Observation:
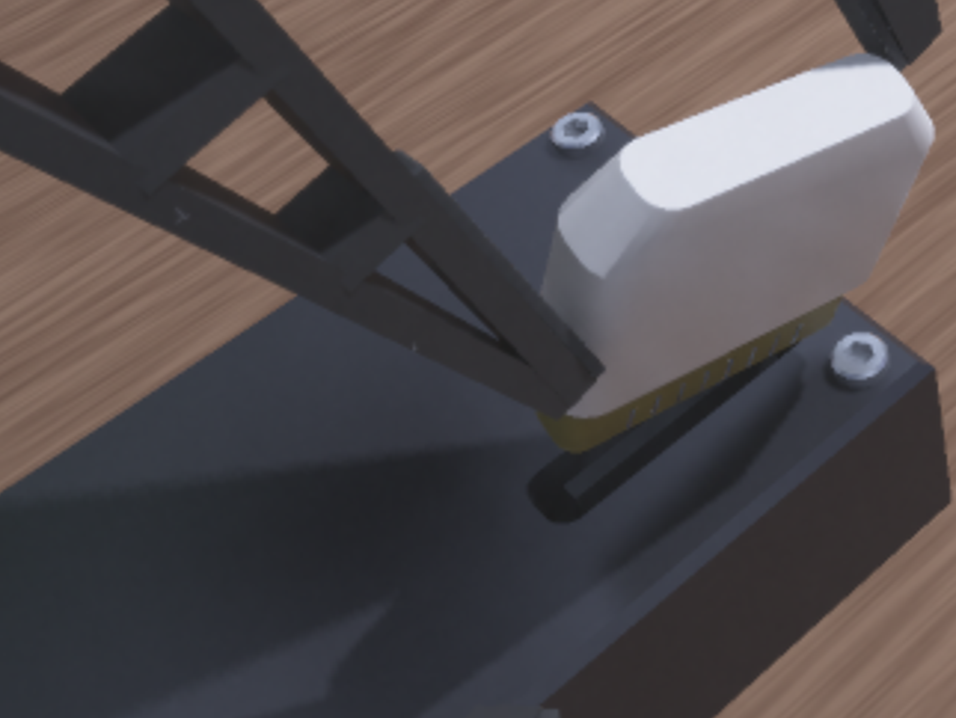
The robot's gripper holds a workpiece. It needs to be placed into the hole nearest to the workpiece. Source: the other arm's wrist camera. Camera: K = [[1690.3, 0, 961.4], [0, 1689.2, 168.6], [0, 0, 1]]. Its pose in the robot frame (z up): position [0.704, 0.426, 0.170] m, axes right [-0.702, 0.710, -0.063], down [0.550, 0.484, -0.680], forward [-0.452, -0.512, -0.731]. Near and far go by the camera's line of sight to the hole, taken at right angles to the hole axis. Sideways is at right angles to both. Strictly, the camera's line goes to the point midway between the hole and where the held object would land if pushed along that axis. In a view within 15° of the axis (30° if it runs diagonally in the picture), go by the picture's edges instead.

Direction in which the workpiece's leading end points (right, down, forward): [-0.31, 0.62, 0.72]
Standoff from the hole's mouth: 9.9 mm
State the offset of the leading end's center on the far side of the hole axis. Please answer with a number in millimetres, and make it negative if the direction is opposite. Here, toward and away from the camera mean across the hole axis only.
-2.8
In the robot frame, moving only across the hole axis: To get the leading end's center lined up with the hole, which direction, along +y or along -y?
-y
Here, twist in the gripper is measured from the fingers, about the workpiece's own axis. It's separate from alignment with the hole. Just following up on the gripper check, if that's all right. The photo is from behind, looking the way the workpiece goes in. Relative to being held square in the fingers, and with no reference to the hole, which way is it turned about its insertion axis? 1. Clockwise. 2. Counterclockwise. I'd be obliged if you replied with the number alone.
1
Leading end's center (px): (691, 359)
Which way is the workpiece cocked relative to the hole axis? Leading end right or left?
Left
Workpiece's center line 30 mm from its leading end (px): (758, 170)
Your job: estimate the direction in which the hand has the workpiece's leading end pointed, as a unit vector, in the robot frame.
[0.23, -0.29, -0.93]
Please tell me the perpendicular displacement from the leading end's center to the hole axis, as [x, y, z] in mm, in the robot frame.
[1.9, -4.0, 0.0]
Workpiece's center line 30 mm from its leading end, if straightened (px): (628, 149)
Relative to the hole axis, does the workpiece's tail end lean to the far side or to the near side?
Near side
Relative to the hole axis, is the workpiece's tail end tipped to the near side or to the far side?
Near side
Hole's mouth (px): (670, 407)
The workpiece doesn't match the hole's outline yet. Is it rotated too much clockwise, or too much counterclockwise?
It's rotated too much clockwise.
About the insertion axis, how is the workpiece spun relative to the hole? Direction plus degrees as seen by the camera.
CW 4°
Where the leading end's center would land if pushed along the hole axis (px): (708, 417)
